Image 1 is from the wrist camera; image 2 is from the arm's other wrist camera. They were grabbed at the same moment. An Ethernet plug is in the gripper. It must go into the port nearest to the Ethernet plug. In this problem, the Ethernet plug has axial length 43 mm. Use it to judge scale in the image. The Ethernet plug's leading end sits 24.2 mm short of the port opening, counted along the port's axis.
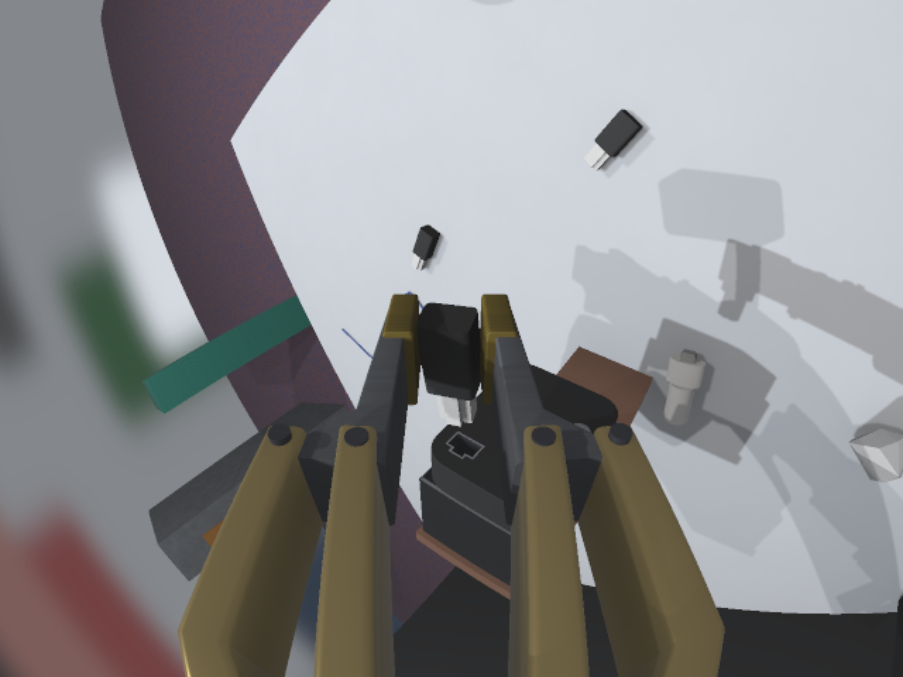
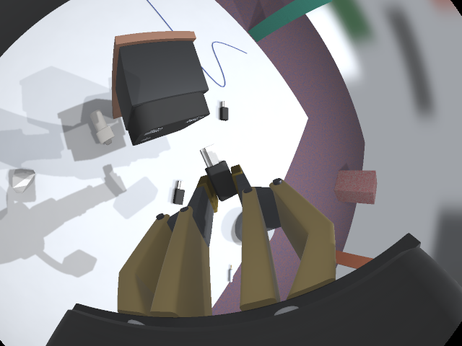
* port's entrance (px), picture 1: [465, 445]
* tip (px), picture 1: [458, 413]
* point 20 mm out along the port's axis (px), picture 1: [467, 410]
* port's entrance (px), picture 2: [194, 119]
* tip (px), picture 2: [206, 147]
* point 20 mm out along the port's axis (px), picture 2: [202, 142]
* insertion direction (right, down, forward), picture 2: [-0.30, -0.93, -0.20]
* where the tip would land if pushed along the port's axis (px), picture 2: [197, 117]
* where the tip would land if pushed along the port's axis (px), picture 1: [456, 456]
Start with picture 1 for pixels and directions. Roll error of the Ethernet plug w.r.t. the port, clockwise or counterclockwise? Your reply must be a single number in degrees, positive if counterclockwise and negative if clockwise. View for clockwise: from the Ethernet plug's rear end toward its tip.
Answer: 19
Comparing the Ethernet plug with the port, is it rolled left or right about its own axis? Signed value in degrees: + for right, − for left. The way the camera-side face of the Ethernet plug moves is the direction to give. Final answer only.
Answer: 19
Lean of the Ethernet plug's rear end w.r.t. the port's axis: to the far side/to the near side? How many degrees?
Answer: 5° to the near side
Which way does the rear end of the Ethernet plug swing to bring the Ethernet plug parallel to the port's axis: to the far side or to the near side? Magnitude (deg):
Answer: 5° to the far side
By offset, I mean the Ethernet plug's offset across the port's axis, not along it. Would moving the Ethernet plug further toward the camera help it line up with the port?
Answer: No
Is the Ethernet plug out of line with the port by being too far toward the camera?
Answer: Yes
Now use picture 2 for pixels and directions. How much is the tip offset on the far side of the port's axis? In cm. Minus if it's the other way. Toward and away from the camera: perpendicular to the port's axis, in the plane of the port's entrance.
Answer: -0.6
